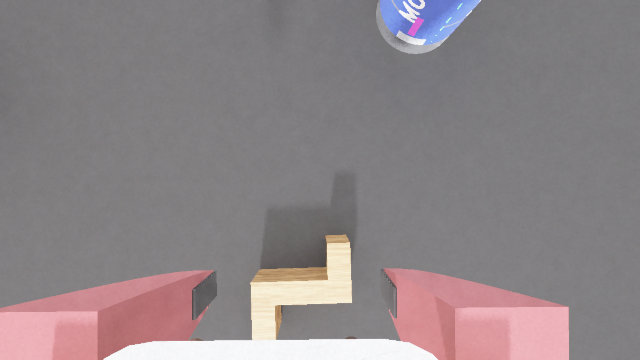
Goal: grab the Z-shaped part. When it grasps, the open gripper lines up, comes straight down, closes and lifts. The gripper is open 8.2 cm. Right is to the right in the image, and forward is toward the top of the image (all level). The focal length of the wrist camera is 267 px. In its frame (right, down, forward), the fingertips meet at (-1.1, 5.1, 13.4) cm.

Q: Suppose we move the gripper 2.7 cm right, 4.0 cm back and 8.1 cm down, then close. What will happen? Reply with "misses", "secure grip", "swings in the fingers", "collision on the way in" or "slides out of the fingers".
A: collision on the way in

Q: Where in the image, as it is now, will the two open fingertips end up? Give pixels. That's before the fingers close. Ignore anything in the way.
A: (288, 295) and (390, 294)

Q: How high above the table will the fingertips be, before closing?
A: 1.2 cm

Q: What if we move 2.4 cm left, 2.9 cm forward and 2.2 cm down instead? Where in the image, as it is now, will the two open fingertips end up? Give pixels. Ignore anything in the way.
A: (190, 220) and (330, 218)
